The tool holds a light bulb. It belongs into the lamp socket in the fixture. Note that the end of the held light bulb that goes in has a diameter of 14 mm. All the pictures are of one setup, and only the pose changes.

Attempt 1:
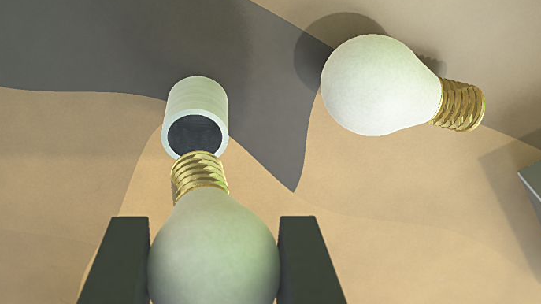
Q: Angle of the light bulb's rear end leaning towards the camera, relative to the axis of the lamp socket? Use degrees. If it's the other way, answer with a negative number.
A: -2.1
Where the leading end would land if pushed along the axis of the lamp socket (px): (197, 152)
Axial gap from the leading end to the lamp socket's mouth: 7.8 mm

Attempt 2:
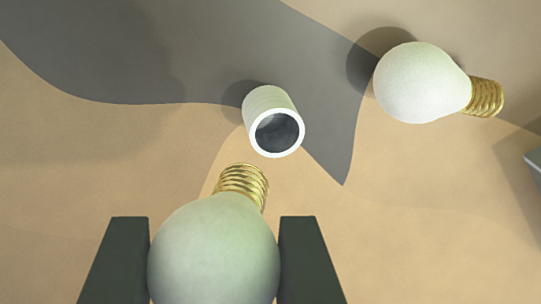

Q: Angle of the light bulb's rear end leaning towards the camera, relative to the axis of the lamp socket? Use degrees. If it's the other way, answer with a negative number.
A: 7.1
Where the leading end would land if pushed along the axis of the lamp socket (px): (231, 133)
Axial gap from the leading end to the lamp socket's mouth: 27.9 mm

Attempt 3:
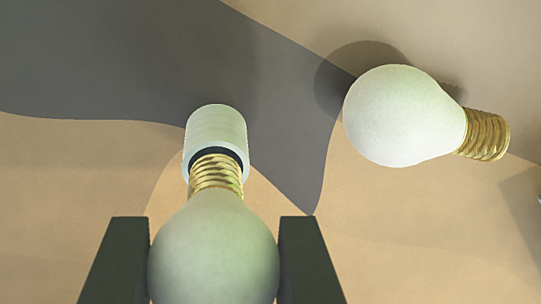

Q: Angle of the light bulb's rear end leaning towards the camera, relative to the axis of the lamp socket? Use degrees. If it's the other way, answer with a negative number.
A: 0.0
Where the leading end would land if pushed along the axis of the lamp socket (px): (215, 168)
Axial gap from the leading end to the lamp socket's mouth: 1.8 mm

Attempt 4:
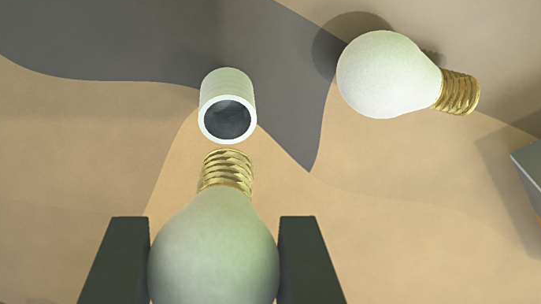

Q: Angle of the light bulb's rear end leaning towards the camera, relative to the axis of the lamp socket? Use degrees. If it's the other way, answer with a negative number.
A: -5.2
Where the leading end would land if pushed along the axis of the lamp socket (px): (227, 113)
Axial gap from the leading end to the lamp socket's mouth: 26.0 mm

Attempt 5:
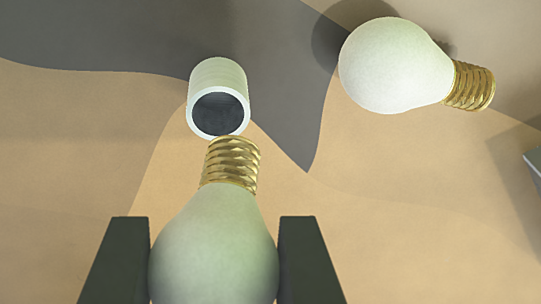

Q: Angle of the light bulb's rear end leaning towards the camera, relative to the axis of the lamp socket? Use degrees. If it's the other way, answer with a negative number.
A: -18.7
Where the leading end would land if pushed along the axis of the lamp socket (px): (232, 115)
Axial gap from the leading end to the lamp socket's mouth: 16.4 mm

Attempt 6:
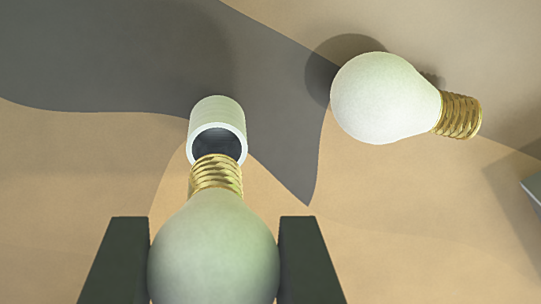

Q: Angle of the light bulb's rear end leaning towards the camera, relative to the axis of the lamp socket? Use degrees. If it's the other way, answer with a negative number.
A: -5.2
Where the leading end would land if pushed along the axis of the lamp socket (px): (216, 143)
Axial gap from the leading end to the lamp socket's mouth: 15.7 mm
